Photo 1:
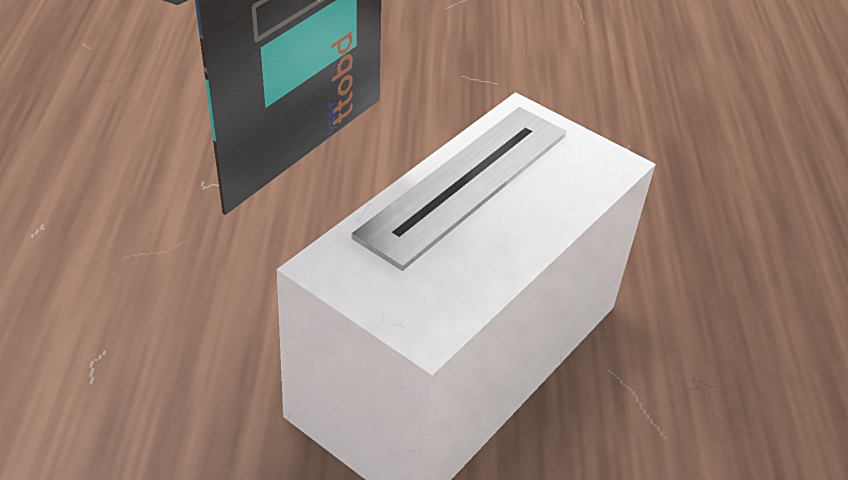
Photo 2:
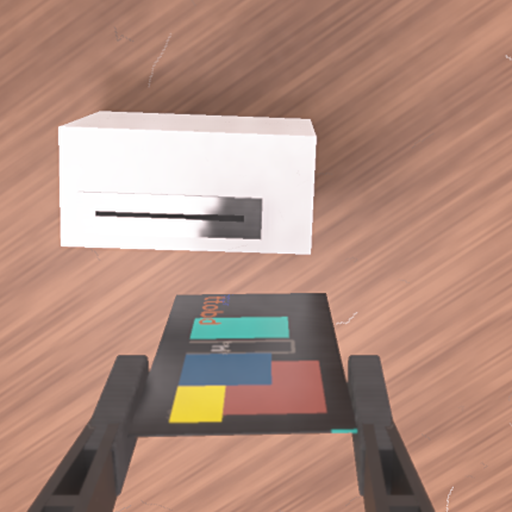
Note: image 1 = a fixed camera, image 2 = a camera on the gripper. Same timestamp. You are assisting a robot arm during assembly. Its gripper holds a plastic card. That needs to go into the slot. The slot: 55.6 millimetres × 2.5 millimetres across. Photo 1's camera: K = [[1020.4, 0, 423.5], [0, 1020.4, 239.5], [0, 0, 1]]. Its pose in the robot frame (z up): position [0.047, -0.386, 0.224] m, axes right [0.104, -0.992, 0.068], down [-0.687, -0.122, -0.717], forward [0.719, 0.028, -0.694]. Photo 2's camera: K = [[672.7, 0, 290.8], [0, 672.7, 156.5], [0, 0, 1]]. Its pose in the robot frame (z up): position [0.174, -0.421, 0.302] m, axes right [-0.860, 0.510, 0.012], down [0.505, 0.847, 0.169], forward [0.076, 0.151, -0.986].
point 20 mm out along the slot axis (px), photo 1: (474, 114)
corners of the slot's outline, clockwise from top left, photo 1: (391, 232), (525, 127), (532, 131), (399, 237)
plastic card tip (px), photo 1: (306, 153)
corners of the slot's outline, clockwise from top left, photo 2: (94, 210), (244, 215), (243, 222), (94, 216)
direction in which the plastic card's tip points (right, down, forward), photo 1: [-0.04, 0.71, 0.70]
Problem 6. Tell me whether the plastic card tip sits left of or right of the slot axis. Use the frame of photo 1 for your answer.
left
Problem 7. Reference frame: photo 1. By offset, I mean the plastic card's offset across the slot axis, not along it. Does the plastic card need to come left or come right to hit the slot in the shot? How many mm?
Right, 39.1 mm
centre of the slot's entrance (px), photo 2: (169, 216)
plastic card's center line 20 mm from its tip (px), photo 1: (302, 83)
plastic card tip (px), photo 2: (251, 294)
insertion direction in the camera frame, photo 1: [-0.07, 0.72, 0.69]
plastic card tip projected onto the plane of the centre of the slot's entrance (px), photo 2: (253, 281)
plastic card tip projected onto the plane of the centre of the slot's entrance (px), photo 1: (306, 195)
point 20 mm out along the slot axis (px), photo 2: (159, 231)
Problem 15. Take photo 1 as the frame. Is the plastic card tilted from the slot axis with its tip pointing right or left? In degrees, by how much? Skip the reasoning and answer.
1° right
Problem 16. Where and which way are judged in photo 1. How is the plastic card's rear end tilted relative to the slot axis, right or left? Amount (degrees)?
1° left
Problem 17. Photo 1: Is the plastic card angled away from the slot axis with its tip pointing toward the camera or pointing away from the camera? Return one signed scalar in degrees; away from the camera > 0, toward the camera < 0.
1
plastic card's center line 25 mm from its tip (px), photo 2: (249, 324)
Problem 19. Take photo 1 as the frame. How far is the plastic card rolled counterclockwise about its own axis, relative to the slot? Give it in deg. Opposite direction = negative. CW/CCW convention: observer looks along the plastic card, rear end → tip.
2
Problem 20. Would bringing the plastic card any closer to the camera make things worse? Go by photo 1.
Yes
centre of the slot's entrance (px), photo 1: (466, 178)
